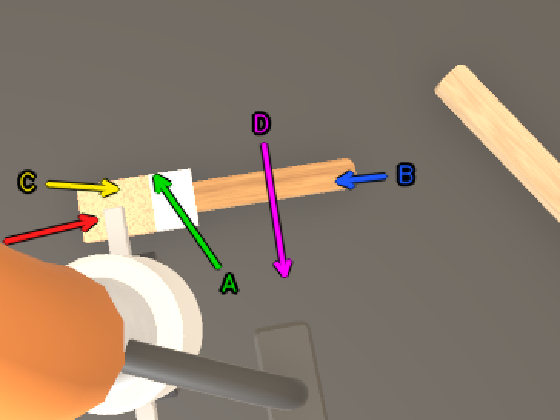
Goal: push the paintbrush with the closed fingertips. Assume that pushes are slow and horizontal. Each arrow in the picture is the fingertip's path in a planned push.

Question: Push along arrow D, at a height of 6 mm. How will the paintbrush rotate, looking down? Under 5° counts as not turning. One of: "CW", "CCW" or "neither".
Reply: CW

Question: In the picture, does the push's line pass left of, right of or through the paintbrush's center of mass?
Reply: Right of it

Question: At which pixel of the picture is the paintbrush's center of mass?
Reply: [198, 196]

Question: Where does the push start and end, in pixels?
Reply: From [264, 144] to [284, 274]
